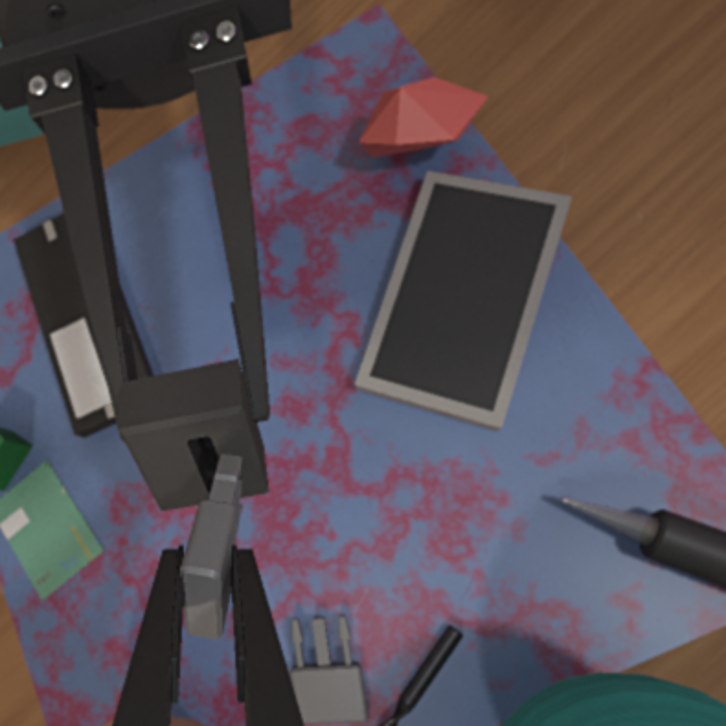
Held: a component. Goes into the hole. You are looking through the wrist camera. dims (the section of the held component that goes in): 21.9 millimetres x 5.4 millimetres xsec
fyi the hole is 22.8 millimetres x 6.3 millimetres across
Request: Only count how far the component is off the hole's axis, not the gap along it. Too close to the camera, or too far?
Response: Too close.

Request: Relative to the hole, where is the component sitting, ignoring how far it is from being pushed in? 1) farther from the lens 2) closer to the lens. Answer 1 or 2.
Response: 2

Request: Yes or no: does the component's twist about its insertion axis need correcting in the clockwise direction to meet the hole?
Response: No

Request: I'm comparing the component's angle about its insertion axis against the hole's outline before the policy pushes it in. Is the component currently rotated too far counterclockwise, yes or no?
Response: No.

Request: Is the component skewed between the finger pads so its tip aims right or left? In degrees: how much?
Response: 12° right

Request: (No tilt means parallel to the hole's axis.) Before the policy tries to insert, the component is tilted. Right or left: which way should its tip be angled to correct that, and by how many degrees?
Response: Left, 13 degrees

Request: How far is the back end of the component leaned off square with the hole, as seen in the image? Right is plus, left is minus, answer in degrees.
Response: -13°

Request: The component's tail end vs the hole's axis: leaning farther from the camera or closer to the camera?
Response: closer

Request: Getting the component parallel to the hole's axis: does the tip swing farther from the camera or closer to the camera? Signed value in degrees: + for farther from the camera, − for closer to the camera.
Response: -3
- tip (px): (231, 482)
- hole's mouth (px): (209, 466)
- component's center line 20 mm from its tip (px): (216, 547)
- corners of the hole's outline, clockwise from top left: (185, 440), (210, 435), (231, 490), (208, 494)
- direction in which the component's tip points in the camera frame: [0.20, -0.63, 0.75]
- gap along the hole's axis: 6.8 mm
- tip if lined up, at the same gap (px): (209, 487)
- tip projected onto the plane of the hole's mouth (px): (230, 461)
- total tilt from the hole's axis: 13°
